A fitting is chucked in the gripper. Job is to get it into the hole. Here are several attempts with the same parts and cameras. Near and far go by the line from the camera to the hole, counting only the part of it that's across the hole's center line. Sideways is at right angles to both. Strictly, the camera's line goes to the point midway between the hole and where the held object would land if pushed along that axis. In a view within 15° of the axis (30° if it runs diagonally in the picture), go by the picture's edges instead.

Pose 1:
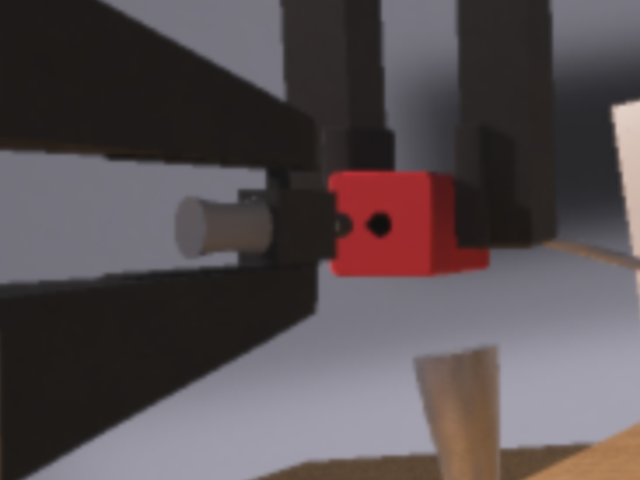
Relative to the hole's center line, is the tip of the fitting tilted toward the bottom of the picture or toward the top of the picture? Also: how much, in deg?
0°

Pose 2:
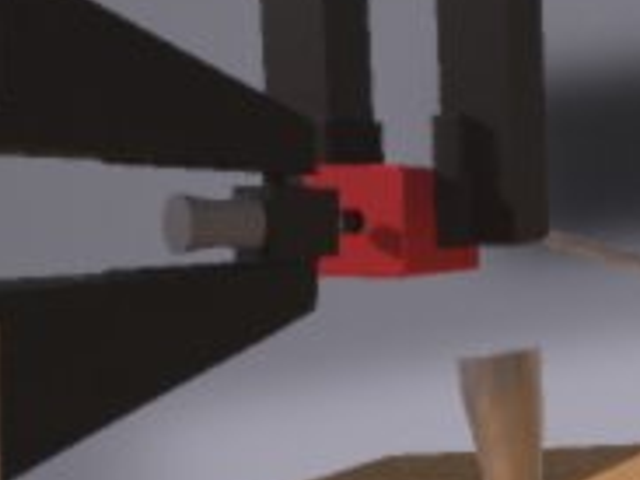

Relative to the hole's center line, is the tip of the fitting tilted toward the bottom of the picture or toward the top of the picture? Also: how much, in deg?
0°

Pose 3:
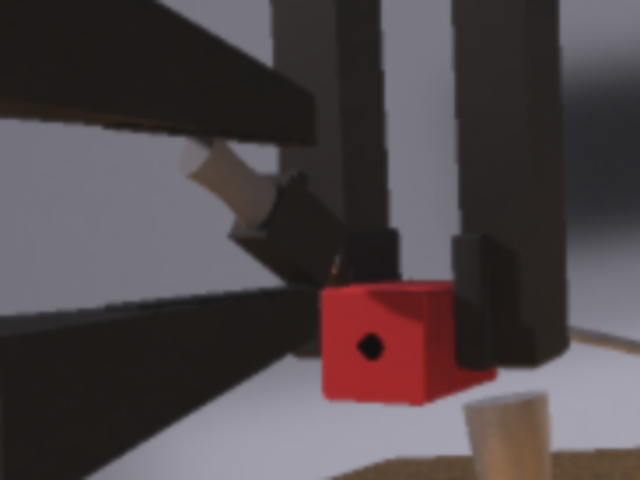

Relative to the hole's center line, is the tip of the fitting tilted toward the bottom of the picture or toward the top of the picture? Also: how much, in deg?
Down, 31°

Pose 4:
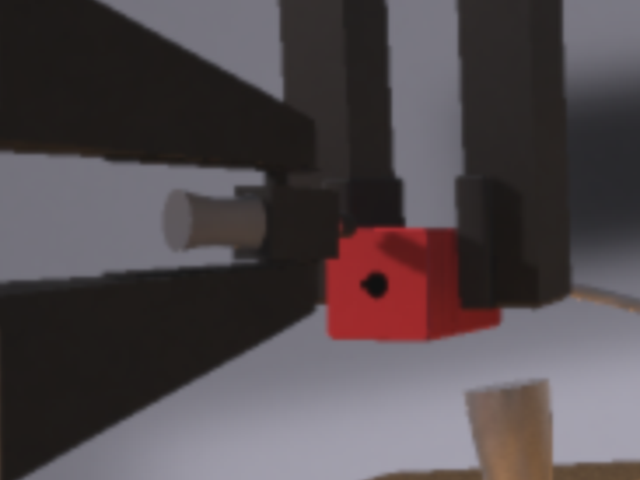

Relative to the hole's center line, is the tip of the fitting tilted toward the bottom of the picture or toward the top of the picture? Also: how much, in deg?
Down, 1°

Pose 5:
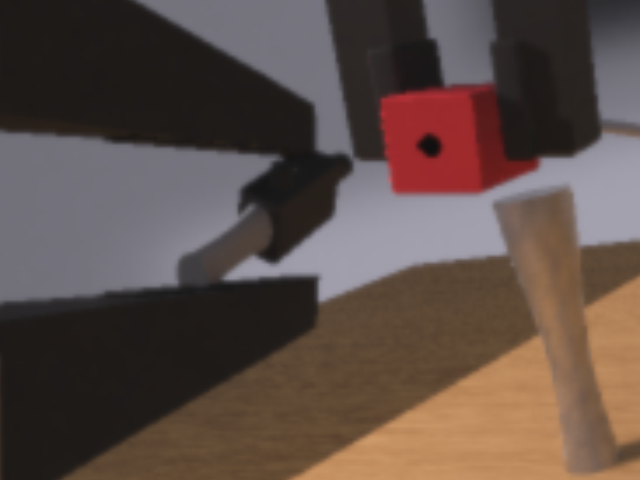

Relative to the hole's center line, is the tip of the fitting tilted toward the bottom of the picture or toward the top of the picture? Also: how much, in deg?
Up, 14°

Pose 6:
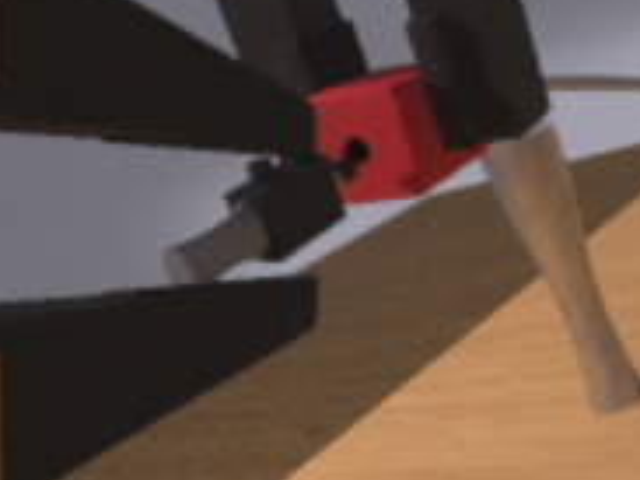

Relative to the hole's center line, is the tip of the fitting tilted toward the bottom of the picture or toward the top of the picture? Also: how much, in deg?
Up, 2°
